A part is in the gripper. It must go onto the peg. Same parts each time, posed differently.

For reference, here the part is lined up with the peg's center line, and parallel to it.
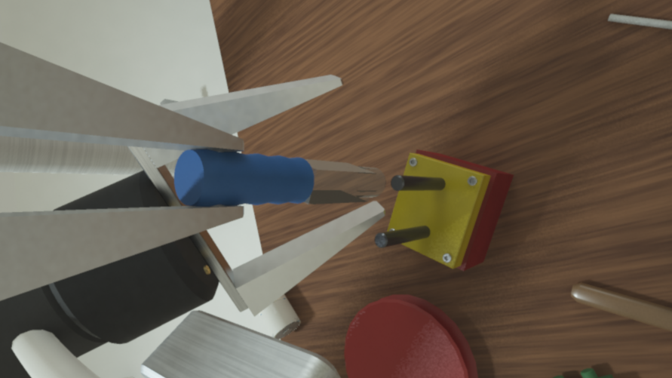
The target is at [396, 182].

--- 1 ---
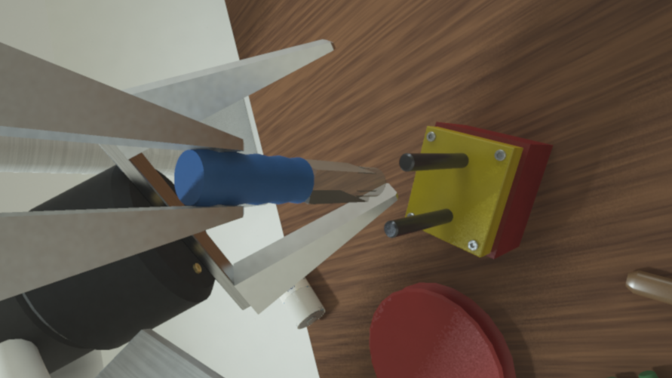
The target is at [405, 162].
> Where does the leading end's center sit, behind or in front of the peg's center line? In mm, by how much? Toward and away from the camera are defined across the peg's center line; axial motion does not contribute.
behind, 19.2 mm
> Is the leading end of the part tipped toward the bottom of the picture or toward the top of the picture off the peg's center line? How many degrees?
down, 4 deg
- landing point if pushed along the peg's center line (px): [374, 182]

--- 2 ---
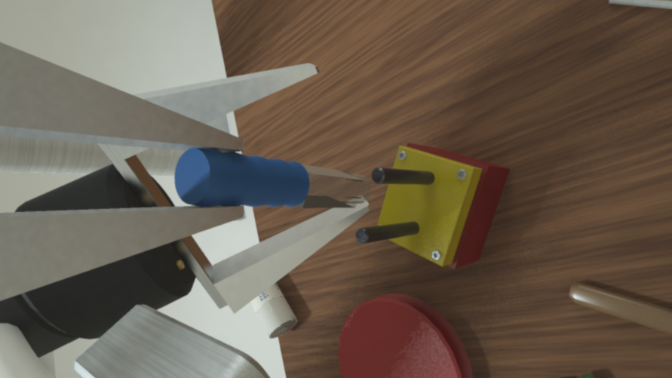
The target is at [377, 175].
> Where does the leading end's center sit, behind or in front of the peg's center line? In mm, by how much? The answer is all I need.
behind, 4.7 mm
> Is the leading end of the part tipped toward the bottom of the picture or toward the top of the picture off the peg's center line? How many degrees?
down, 2 deg
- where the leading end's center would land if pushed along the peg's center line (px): [369, 189]

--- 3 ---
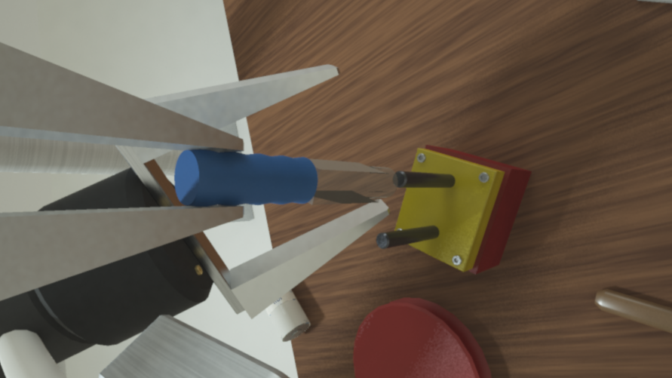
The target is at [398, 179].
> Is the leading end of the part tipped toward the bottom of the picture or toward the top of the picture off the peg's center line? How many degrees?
0 deg
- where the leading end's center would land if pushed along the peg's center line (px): [398, 182]
